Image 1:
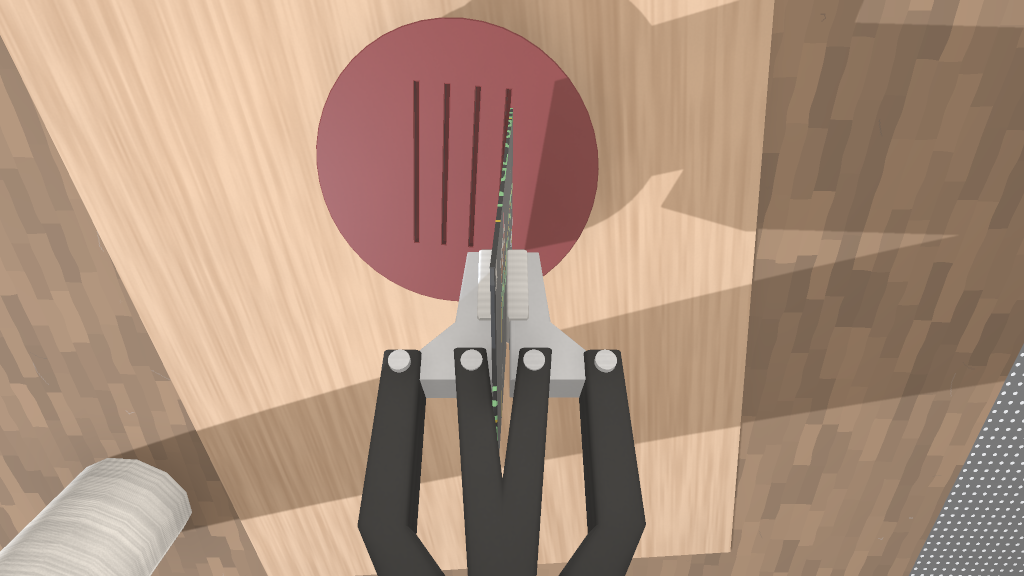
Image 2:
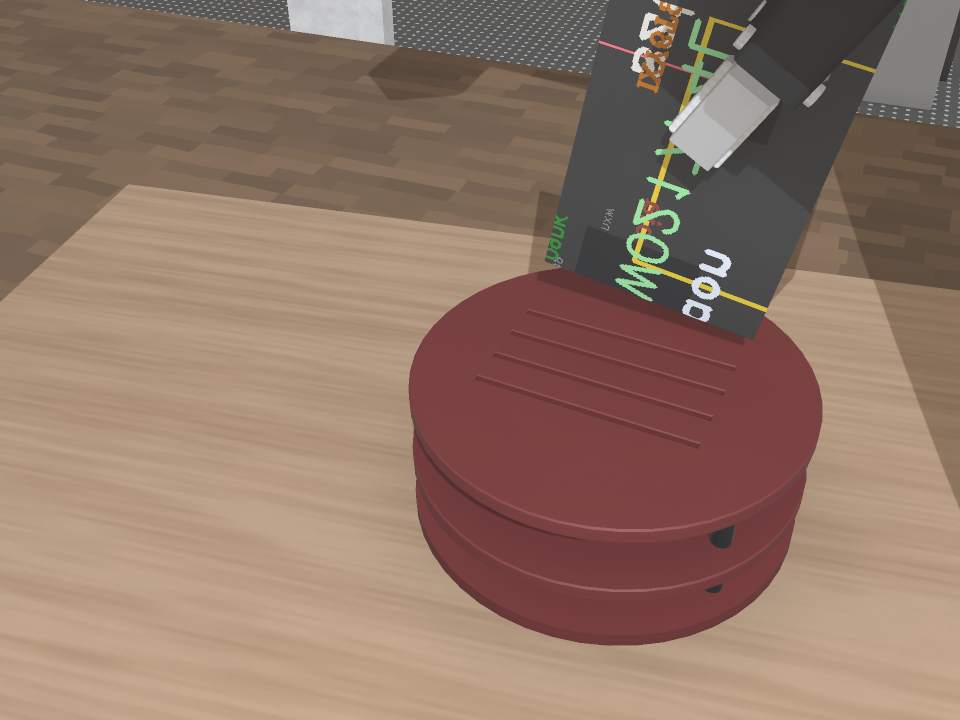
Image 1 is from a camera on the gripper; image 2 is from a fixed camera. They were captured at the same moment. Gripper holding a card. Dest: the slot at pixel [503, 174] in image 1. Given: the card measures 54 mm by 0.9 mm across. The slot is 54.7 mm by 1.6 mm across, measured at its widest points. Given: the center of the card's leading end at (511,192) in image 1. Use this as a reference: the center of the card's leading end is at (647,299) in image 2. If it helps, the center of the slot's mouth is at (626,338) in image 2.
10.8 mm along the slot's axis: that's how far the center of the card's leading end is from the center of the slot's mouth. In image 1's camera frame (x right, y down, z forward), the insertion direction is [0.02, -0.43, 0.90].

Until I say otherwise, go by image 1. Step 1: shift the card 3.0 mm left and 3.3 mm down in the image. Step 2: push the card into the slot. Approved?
No. That move goes the wrong way. Tilt the card's tail end 10° up in the image, pivoting on its tip. Twist it 4° clockwise, as seen from its tail end. Shift the card 3.0 mm left and 3.3 mm up in the image. Then guide it straight in.
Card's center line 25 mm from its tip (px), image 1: (507,229)
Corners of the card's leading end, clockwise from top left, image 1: (510,112), (513,112), (511,258), (509,258)
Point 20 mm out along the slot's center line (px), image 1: (500,189)
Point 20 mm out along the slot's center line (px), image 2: (633,271)
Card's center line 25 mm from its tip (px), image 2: (675,215)
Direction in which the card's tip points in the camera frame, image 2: [-0.15, 0.72, 0.68]
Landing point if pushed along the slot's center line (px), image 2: (643,334)
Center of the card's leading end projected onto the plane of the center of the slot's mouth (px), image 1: (511,184)
